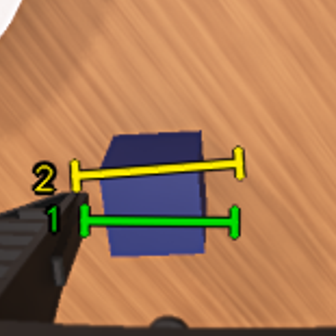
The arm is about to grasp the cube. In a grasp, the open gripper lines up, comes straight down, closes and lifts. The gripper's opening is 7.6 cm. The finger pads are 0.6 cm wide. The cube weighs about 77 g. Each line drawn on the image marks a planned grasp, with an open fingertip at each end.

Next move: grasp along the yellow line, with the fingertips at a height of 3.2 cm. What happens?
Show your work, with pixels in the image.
Open fingertips: [75, 175] and [239, 163]
Way in: clear.
The fingers overlap it by 1.2 cm from their tips.
Width at the pads: 4.4 cm
Once gripped, the pads press on it head-on.
Weight: about 77 g
Center of mass: [157, 192], 1.7 cm horizontally from the middle of where it's gripped
The pads can hold that.
Answer: It's held firmly, and lifts cleanly.
